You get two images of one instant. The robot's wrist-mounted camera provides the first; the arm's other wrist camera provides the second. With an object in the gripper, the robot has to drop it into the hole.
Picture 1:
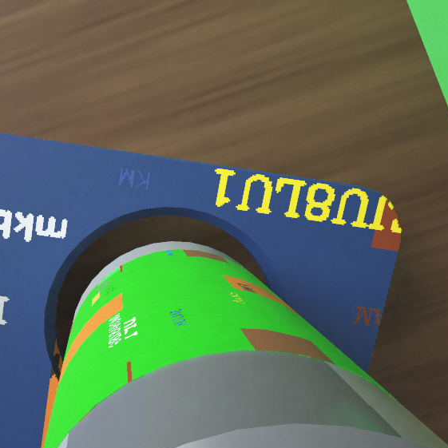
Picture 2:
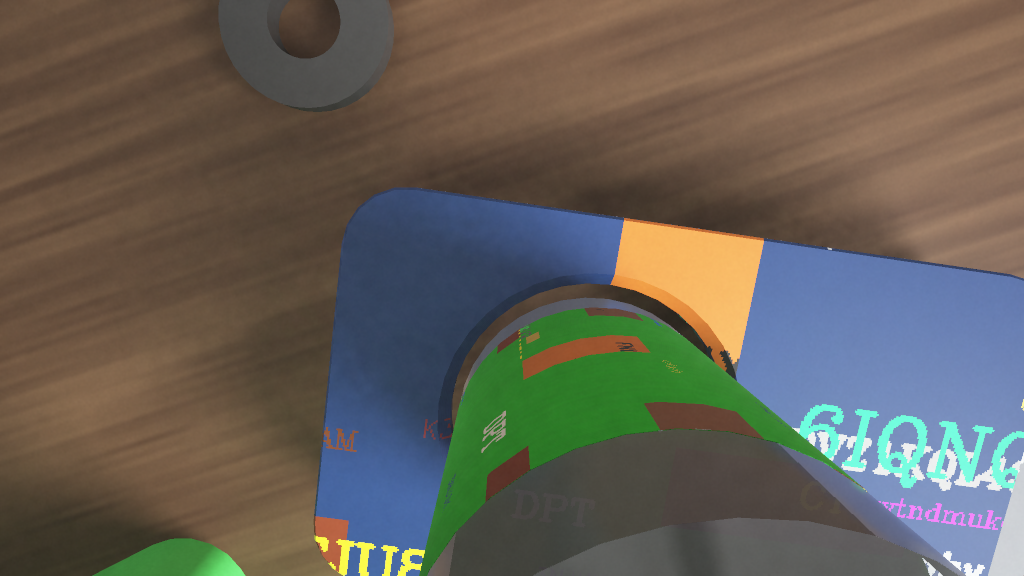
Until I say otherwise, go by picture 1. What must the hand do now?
It's lined up and straight, so guide it straight in.
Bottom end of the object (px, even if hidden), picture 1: (171, 337)
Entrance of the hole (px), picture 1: (165, 328)
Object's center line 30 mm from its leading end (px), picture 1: (197, 418)
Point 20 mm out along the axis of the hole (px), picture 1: (178, 373)
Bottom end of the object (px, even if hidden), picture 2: (584, 418)
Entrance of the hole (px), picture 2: (589, 424)
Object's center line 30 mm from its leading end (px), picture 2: (617, 518)
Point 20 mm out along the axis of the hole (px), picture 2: (610, 481)
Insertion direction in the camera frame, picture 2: [-0.01, -0.15, 0.99]
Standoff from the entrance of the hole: 1 mm
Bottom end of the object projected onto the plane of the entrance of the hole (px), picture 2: (583, 415)
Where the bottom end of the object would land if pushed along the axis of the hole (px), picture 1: (170, 334)

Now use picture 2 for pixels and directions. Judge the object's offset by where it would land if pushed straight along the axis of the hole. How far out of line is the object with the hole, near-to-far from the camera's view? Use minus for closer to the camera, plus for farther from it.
-2 mm
